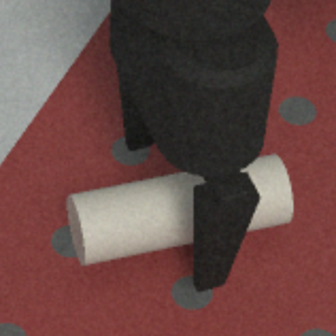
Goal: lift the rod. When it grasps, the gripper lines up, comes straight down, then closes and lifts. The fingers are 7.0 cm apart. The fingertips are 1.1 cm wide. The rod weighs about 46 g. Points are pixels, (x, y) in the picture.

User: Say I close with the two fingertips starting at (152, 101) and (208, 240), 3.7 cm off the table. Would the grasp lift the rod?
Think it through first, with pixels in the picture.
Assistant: Way in: clear.
Between the pads: nothing. They close 0.9 cm short of it.
Answer: No
